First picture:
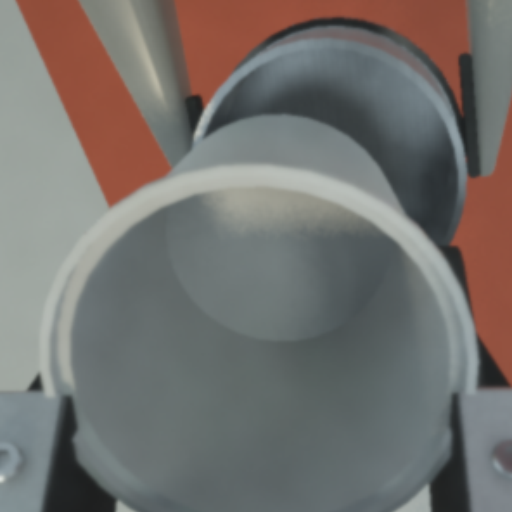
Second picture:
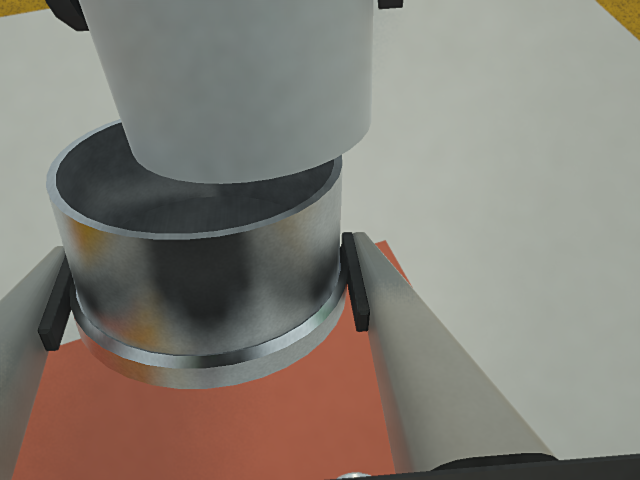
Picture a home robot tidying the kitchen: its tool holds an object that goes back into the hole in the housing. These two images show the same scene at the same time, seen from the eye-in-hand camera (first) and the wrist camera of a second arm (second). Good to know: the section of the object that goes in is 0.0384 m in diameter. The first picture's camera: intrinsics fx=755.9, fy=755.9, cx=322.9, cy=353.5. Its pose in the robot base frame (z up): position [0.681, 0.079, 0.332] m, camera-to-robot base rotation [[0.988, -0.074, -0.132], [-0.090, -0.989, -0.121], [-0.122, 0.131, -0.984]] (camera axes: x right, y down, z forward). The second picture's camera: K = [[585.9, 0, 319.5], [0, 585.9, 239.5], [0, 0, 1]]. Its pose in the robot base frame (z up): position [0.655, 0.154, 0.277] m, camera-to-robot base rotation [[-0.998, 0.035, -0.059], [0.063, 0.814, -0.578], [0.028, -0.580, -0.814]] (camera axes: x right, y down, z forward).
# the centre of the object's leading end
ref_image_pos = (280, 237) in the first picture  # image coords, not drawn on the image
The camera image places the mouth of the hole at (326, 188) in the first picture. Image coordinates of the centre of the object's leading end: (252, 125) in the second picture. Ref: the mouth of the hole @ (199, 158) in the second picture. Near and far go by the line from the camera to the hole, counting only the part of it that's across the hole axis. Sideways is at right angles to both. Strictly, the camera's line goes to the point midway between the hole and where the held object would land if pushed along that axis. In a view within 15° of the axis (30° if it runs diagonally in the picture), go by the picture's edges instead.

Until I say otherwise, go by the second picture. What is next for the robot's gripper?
Swing the object's rear end 5.2 degrees to the right, pivoting on its leading end. Shift the object 0.009 m to the left and 0.006 m nearer to the camera. Then guide it straight in.

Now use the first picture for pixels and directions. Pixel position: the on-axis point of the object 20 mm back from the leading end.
(273, 284)

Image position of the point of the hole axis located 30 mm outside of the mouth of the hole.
(305, 252)

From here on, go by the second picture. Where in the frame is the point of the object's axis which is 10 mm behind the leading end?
(242, 63)

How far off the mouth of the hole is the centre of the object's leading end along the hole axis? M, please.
0.002 m

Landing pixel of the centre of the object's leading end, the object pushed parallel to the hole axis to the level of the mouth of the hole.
(253, 138)

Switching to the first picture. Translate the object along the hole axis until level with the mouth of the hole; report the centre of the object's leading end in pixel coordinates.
(282, 232)
